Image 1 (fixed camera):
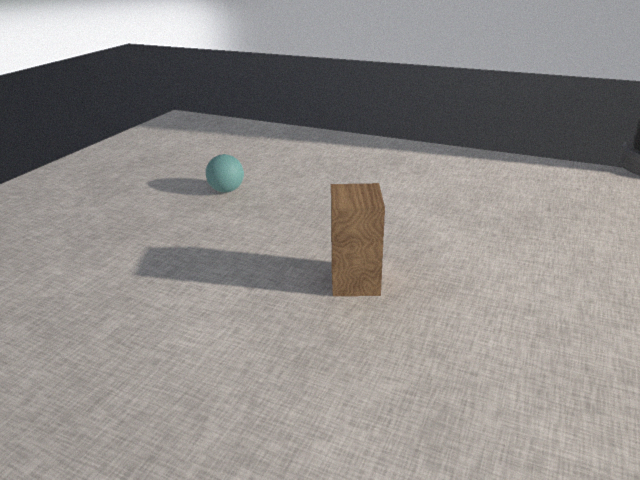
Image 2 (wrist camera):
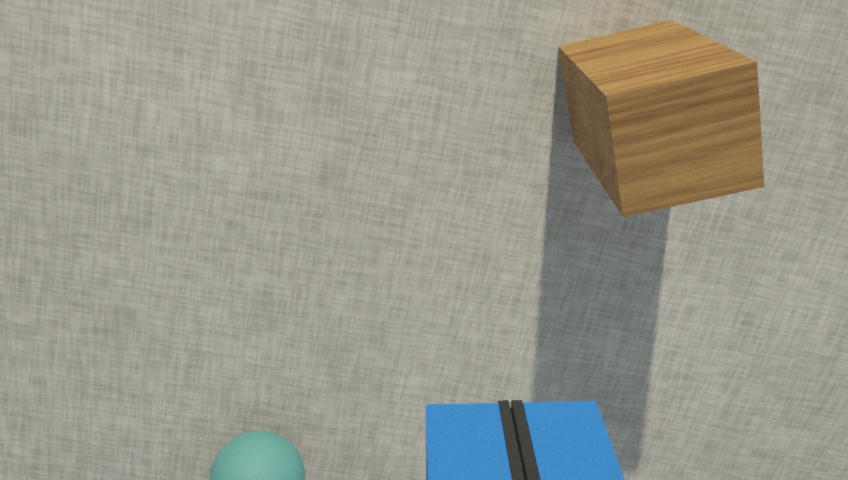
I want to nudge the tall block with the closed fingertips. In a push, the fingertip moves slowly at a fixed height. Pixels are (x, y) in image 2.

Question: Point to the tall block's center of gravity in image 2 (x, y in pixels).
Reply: (649, 108)
